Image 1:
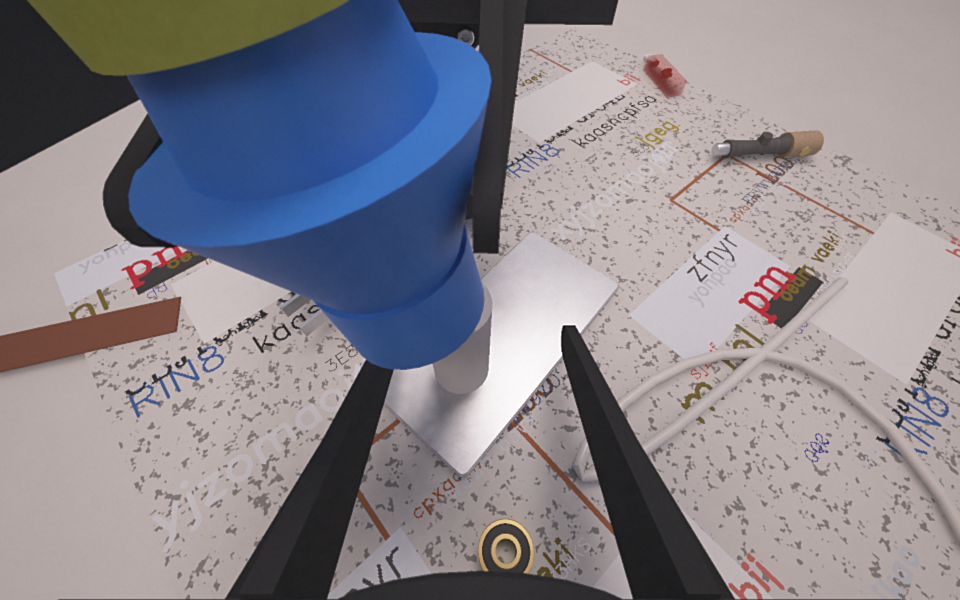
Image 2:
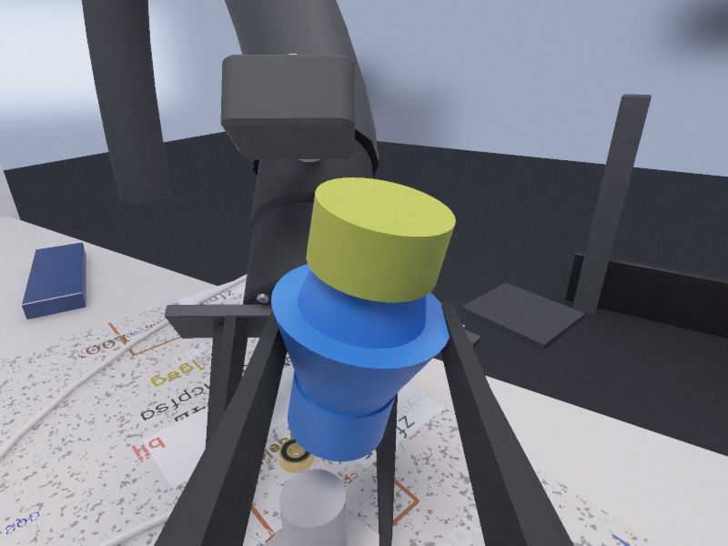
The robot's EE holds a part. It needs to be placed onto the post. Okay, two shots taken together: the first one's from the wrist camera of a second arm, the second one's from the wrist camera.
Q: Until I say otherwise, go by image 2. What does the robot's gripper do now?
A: Swing the part's upper end 10° left and 6° farther from the camera, pivoting on its bottom. Shift the part 8.7 mm left and 11.9 mm closer to the camera. Then slide it straight on.
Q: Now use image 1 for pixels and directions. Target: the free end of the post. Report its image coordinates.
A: [455, 303]
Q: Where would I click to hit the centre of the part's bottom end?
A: [415, 306]
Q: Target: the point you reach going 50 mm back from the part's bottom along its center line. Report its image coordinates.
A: [289, 73]
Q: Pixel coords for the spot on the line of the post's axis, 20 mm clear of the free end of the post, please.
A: [451, 259]
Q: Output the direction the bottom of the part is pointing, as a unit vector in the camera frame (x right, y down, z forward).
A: [0.18, 0.59, 0.79]
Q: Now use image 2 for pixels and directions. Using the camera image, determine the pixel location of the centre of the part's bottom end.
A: [336, 419]
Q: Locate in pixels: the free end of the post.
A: [312, 496]
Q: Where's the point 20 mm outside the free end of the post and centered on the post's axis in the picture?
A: [309, 449]
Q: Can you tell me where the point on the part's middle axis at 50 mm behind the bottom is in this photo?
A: [366, 289]
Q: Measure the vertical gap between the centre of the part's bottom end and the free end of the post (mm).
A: 19.2 mm
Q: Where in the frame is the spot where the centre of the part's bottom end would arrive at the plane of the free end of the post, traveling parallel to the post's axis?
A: [337, 462]
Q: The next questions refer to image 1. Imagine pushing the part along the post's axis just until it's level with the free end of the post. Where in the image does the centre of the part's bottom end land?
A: [425, 344]
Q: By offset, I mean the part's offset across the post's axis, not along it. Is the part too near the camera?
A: Yes
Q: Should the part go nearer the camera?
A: No
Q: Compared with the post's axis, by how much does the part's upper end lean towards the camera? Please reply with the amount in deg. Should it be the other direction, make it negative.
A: -7
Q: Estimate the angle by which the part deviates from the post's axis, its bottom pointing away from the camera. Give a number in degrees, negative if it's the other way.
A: -7
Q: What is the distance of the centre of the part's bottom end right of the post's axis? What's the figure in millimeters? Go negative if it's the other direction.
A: -9.8
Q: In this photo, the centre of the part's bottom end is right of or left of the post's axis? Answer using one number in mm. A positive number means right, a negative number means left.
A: -9.8
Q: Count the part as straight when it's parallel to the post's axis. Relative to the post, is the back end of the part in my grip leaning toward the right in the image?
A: No
